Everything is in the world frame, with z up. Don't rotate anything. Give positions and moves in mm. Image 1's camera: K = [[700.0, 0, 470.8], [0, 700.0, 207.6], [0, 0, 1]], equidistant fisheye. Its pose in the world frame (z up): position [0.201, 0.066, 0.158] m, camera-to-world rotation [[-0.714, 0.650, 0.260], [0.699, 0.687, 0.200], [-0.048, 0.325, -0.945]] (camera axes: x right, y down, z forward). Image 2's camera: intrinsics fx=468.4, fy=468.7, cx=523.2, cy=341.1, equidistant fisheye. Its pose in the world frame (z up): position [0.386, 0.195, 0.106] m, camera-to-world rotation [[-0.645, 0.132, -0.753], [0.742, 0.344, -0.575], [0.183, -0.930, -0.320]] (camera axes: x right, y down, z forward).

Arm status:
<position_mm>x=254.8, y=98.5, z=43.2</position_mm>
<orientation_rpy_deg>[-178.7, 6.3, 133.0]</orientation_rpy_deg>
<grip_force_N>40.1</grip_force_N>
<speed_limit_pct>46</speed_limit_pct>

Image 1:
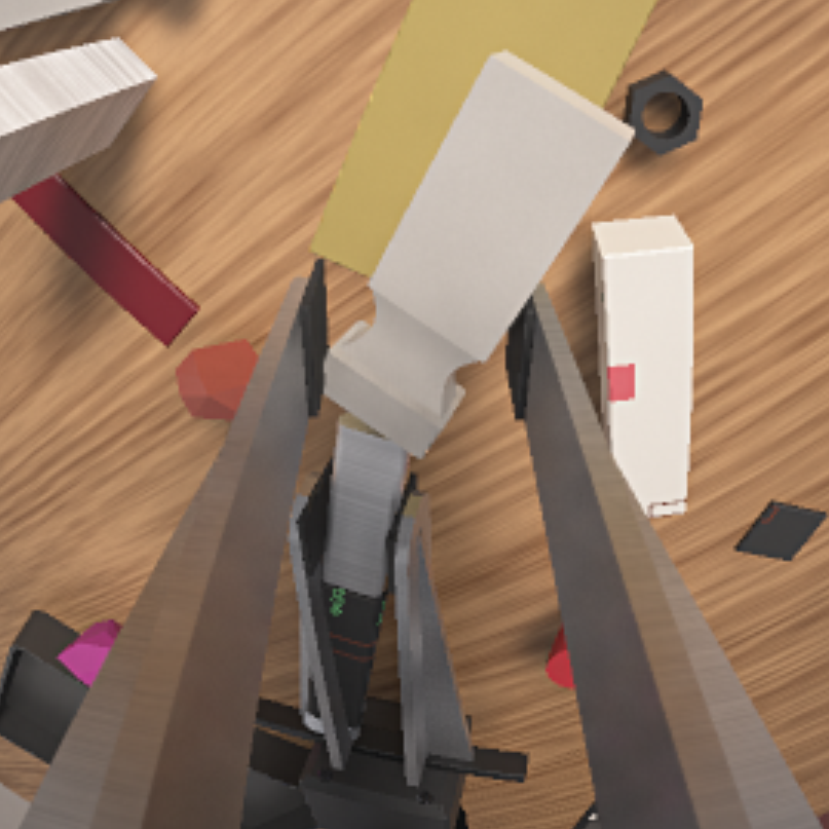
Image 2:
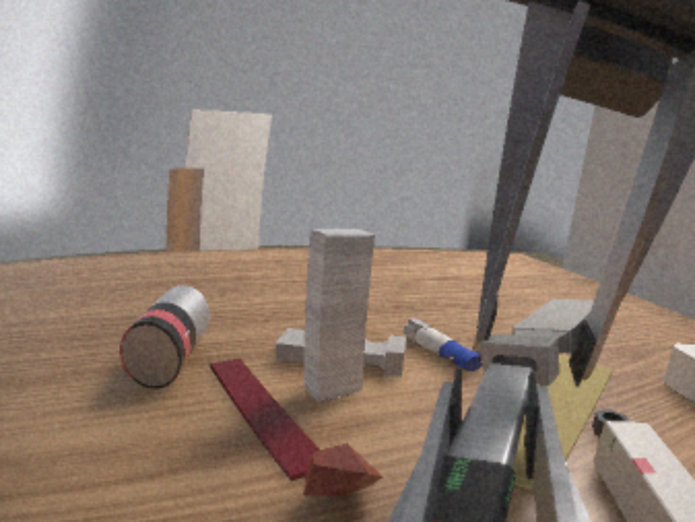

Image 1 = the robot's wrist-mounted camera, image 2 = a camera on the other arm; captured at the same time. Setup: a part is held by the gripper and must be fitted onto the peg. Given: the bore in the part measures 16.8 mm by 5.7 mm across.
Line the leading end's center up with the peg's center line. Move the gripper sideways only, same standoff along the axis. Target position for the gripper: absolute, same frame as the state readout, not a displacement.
x=254.8, y=98.5, z=43.1
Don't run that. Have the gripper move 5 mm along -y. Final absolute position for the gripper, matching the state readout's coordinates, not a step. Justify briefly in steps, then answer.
Now at x=254.8, y=98.5, z=43.2
Move by x=0.0, y=-5.0, z=0.0
x: 254.8 + 0.0 = 254.8
y: 98.5 - 5.0 = 93.5
z: 43.2 + 0.0 = 43.2
So: x=254.8, y=93.5, z=43.2
